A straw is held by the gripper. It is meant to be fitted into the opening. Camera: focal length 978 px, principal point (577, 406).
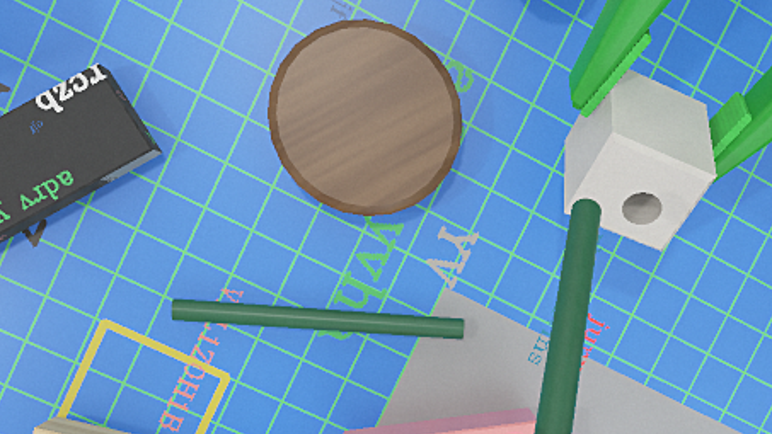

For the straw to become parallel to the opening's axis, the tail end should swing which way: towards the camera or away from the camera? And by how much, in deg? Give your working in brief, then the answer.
Tip at (586, 210)
50 mm back along its center line: (559, 391)
If it were straight, that would be at (587, 394)
The difference has a component of 2.7 px towards the camera
At about 3.91 px/mm, that's 2.7 / 3.91 = 0.7 mm
Its tail end leans asin(0.7 / 50) = 1° that way, so its tip points away from the camera
Answer: away, 1 degree
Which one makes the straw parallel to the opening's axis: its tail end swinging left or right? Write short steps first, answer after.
Tip at (586, 210)
50 mm back along its center line: (559, 391)
If it were straight, that would be at (587, 394)
The difference has a component of 27.8 px left
At about 5.87 px/mm, that's 27.8 / 5.87 = 4.7 mm
Its tail end leans asin(4.7 / 50) = 5° that way, so its tip points right
Answer: right
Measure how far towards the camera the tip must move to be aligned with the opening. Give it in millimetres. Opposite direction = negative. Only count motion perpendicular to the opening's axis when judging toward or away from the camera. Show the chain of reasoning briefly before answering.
Tip at (586, 210), opening at (642, 208)
Gap along the axis ≈ 23.5 mm
Pushed straight in, it lands at (586, 143)
Its miss has a component of 67.7 px towards the camera
Scale that way ≈ 3.67 px/mm
Offset = 67.7 / 3.67 = 18.4 mm
Answer: -18.4
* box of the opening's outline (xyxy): [622, 192, 661, 224]
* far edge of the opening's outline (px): (642, 224)
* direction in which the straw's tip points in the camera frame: [0.10, -0.75, 0.66]
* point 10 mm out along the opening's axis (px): (643, 236)
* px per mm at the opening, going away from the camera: 3.5
